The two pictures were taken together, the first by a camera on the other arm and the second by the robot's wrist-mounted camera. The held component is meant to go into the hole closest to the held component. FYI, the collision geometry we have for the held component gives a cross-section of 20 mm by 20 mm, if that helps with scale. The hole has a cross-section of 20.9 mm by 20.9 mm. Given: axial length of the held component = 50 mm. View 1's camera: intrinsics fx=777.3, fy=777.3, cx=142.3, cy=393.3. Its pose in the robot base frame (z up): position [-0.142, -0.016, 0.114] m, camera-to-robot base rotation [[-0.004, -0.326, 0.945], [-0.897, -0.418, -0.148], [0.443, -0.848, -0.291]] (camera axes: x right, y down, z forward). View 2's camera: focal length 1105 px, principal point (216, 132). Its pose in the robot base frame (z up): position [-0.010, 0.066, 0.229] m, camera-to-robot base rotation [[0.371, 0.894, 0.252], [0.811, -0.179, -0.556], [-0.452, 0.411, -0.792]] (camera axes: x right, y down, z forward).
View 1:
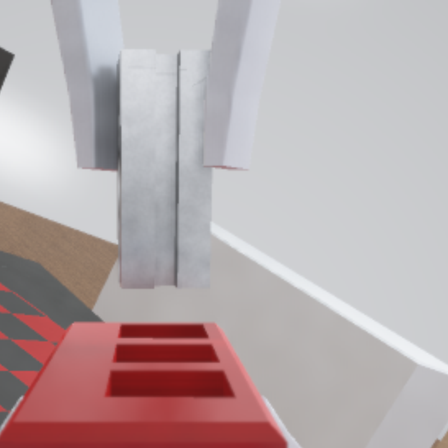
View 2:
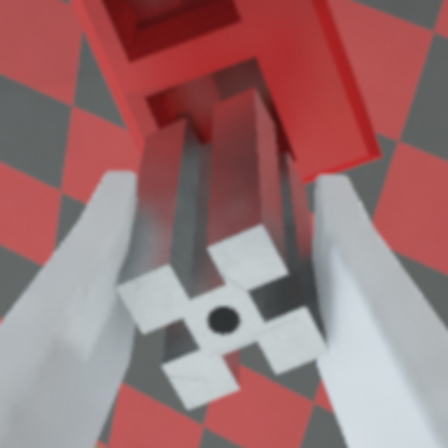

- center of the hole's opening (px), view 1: (162, 331)
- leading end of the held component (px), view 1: (161, 283)
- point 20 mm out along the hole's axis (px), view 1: (163, 246)
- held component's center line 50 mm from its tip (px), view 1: (163, 59)
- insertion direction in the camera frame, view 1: [0.00, 0.97, 0.24]
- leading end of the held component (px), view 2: (226, 162)
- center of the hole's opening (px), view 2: (221, 129)
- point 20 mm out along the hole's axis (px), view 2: (220, 175)
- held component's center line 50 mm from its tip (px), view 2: (223, 319)
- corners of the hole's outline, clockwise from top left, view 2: (143, 97), (256, 55), (297, 160), (188, 198)
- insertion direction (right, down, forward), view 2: [0.01, -0.37, 0.93]
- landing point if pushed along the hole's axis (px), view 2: (226, 137)
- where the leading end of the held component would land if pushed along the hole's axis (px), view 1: (161, 329)
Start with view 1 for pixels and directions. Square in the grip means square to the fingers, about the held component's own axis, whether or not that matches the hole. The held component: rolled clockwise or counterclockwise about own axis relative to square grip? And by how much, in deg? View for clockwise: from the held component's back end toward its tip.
counterclockwise, 27°
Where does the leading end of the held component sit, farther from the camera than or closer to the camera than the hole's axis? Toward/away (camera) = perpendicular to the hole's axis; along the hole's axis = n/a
farther
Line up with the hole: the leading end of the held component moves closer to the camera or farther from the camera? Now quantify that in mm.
closer, 1.8 mm
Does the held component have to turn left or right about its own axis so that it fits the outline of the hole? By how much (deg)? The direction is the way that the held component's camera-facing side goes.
left, 5°
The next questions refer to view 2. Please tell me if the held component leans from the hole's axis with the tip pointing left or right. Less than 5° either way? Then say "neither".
neither
